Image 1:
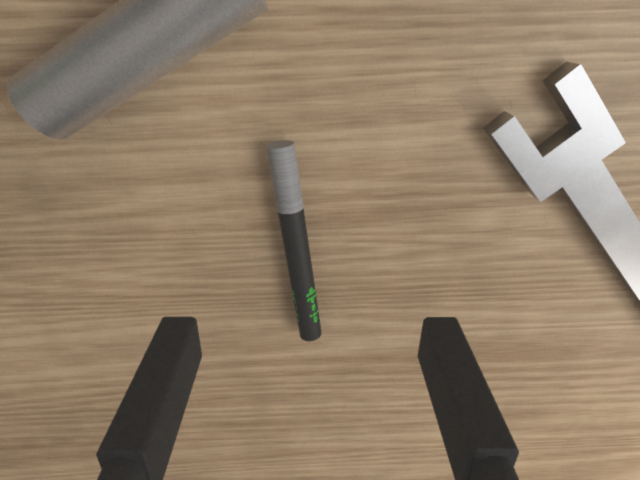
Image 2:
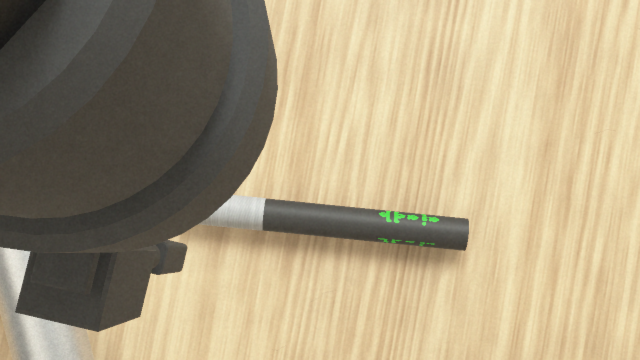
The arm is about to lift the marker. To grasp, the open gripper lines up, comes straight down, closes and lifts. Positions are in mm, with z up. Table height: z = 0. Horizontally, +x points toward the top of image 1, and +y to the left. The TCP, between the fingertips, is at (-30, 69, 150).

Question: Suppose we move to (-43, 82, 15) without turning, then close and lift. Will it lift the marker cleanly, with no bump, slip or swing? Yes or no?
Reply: No

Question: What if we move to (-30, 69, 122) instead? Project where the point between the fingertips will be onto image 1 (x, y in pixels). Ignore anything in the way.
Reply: (310, 284)

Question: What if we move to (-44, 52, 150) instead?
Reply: (363, 371)

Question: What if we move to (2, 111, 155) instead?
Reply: (139, 252)

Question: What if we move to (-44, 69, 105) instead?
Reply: (311, 289)

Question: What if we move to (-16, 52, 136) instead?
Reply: (364, 272)

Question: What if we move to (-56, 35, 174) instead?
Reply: (434, 471)

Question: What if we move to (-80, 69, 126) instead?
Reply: (312, 394)

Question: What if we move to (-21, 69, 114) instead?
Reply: (310, 252)
